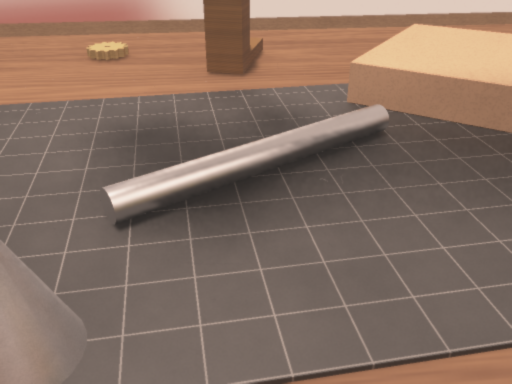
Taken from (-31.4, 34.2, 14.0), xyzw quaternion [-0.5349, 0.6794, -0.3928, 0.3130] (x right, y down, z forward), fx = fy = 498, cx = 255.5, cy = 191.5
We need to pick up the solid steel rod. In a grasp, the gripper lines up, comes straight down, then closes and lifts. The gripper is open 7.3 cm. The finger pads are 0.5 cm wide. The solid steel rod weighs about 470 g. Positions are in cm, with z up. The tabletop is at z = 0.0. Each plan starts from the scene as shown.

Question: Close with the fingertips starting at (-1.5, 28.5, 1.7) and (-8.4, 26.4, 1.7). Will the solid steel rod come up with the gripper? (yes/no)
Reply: no

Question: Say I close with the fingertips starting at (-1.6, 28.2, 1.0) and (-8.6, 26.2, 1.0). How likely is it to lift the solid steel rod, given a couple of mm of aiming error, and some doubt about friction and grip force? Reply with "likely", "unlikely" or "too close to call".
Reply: too close to call

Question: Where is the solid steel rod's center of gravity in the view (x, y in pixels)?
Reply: (266, 154)

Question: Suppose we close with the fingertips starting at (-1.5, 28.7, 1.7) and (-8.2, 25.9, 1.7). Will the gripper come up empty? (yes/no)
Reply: yes

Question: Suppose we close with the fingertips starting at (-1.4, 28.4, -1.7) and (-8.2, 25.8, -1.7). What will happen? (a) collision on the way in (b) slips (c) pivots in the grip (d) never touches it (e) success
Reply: a

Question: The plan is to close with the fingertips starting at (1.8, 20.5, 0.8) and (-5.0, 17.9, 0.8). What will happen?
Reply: It swings in the fingers, since they grip too far from its center of mass.

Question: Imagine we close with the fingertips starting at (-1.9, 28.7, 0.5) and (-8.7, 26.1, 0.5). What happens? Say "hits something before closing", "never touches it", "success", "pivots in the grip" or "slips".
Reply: success

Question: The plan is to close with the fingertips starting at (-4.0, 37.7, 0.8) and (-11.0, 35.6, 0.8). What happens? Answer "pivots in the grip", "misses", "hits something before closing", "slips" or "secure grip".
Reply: pivots in the grip
